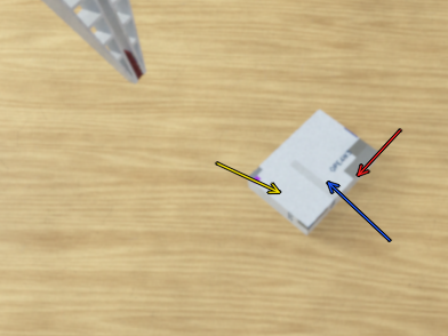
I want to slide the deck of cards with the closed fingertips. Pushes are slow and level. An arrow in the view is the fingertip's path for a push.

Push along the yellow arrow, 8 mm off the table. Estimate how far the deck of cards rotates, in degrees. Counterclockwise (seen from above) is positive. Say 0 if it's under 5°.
22
